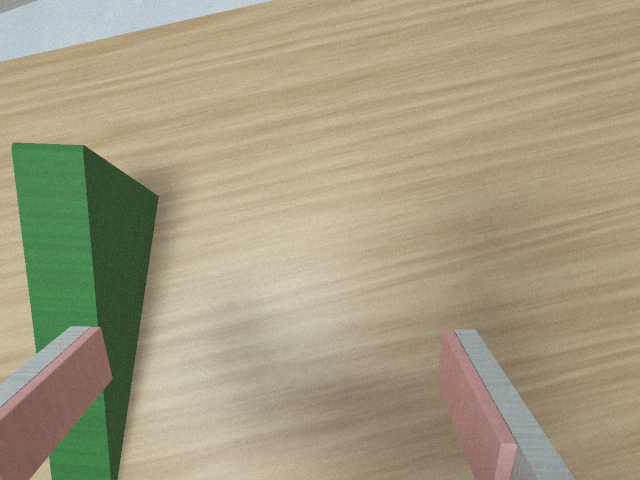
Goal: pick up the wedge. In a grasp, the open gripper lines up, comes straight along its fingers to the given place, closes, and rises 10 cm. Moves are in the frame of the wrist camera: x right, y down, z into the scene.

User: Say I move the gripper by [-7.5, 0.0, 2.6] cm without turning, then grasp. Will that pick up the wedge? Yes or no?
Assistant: No

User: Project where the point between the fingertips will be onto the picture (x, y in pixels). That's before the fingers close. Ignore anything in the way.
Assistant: [33, 326]

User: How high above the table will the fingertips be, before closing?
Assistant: 3.8 cm

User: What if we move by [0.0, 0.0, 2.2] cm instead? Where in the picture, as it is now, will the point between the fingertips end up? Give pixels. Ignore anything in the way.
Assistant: [281, 331]

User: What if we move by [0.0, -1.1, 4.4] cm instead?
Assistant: [287, 283]

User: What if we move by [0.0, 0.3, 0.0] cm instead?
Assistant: [271, 369]

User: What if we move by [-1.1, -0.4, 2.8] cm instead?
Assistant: [248, 314]

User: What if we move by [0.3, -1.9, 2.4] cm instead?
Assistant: [293, 264]

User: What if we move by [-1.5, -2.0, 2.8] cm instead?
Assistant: [233, 260]

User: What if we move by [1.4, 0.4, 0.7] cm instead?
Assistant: [330, 361]

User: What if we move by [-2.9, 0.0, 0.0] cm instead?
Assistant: [144, 354]
